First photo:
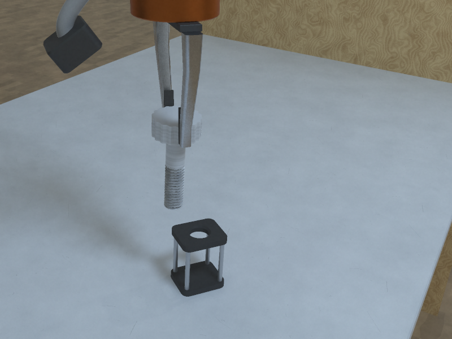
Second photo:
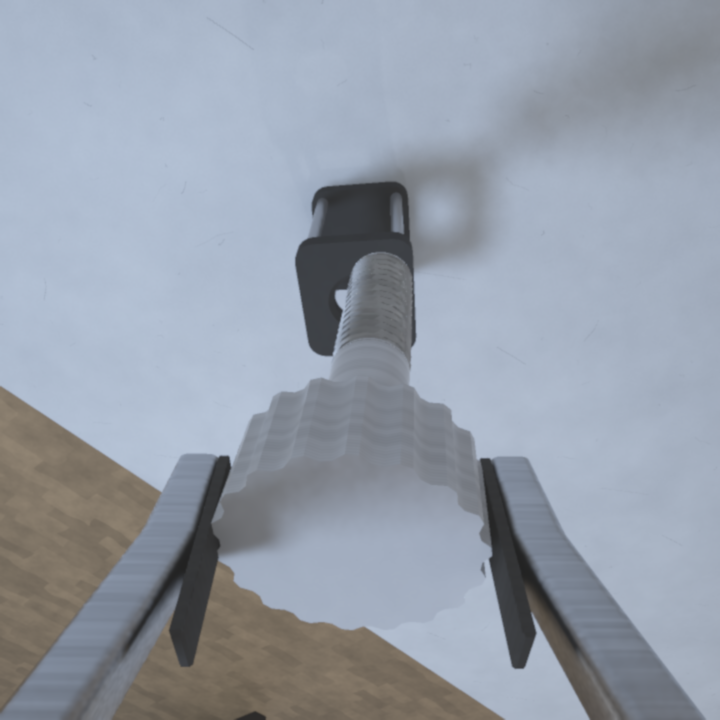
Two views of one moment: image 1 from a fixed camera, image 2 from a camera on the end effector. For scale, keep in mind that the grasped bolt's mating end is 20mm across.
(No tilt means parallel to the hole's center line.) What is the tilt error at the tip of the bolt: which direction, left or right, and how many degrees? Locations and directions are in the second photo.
Right, 2.6°
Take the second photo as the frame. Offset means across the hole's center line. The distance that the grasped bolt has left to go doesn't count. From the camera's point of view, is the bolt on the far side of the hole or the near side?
The near side
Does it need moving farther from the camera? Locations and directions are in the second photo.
Yes.
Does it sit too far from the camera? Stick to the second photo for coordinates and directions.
No.
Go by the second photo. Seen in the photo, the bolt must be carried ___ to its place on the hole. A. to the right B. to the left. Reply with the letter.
B
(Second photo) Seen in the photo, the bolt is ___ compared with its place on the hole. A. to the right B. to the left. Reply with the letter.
A
